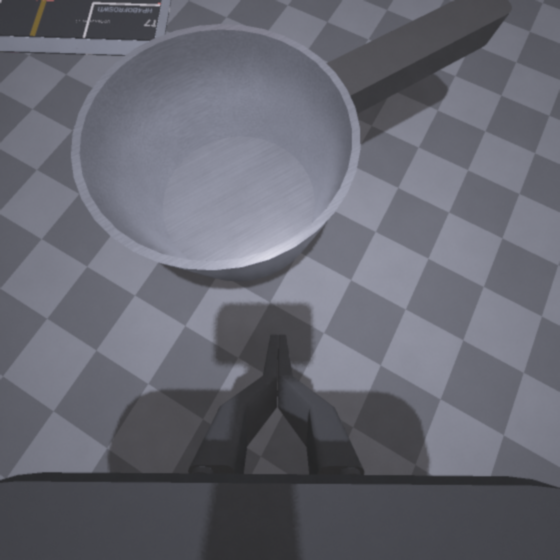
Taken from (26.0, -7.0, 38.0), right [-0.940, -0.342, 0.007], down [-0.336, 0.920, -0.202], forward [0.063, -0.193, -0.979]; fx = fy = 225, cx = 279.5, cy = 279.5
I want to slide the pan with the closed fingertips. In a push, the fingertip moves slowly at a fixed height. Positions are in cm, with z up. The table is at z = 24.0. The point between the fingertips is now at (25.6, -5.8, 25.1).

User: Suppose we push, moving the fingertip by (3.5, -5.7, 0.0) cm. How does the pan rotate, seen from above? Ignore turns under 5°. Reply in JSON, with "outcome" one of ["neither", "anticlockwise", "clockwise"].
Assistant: {"outcome": "neither"}

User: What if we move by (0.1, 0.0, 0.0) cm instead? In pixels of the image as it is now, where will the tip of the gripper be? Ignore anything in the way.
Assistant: (275, 348)
